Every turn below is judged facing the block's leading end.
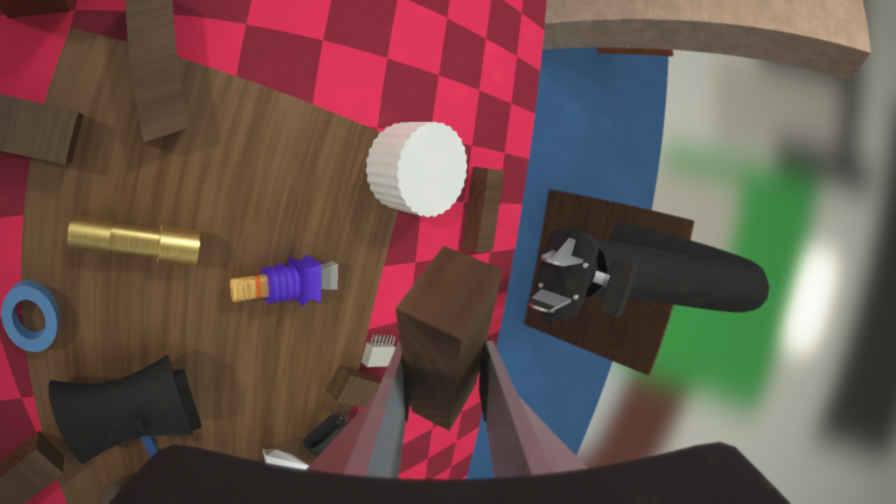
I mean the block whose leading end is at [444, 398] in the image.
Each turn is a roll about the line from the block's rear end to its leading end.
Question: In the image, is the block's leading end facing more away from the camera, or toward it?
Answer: away

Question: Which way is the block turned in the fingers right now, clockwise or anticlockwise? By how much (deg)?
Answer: anticlockwise, 29°

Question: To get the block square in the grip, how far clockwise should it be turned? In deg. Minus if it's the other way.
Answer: 29
